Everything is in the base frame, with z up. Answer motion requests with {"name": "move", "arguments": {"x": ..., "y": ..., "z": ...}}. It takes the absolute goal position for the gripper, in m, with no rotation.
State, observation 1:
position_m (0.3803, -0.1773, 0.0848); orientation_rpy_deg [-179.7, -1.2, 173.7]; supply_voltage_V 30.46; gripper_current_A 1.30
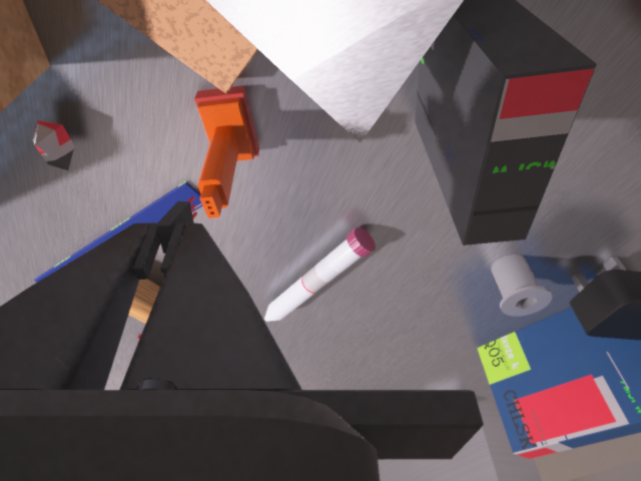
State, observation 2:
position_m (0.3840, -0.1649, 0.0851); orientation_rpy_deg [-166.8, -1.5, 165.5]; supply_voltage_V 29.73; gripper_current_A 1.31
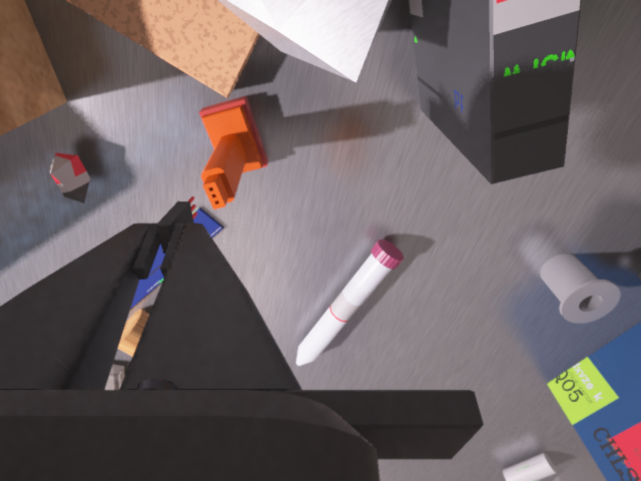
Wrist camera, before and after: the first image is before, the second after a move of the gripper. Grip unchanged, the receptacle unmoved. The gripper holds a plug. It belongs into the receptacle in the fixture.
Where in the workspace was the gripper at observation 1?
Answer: (0.3803, -0.1773, 0.0848)
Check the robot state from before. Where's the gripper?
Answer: (0.3840, -0.1649, 0.0851)
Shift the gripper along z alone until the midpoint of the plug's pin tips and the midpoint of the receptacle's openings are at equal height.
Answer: {"name": "move", "arguments": {"x": 0.3840, "y": -0.1649, "z": 0.0714}}
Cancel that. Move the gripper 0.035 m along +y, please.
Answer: {"name": "move", "arguments": {"x": 0.3840, "y": -0.1299, "z": 0.0851}}
